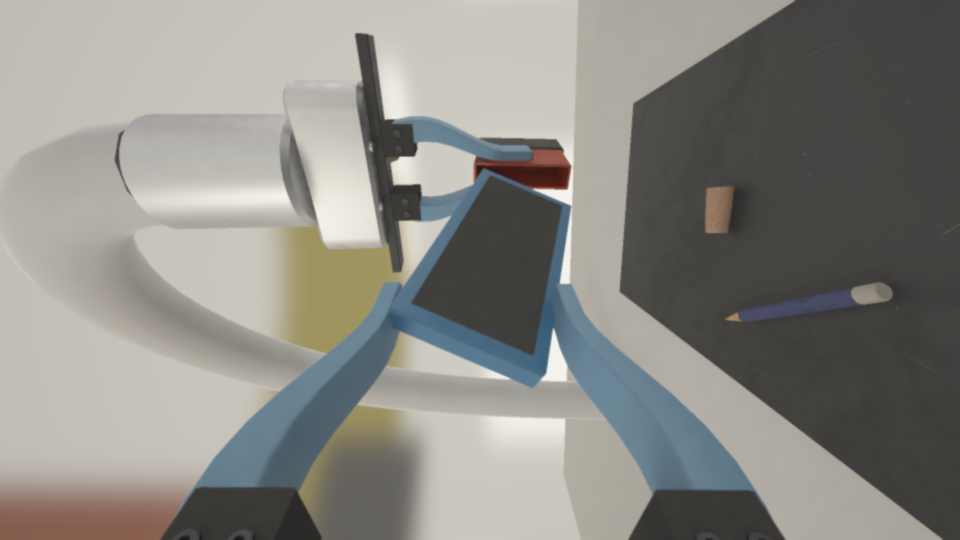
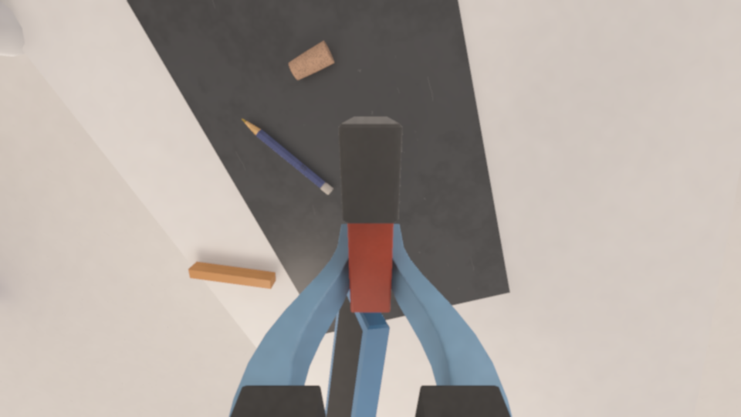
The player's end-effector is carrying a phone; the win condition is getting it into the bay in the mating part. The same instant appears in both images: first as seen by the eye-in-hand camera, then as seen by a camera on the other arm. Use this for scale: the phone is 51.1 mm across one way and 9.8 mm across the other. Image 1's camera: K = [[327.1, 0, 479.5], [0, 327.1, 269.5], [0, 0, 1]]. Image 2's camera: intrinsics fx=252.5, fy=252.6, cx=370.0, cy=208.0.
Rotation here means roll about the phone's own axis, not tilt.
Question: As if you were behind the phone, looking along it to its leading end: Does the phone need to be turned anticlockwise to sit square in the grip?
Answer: Yes
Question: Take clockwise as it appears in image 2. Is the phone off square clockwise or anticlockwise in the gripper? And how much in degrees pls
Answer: Anticlockwise, 16 deg
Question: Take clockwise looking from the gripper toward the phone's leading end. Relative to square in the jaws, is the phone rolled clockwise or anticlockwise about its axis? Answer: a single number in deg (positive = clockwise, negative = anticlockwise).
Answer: 16
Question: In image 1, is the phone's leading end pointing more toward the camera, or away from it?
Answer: Away
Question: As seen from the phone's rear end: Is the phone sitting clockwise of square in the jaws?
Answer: Yes
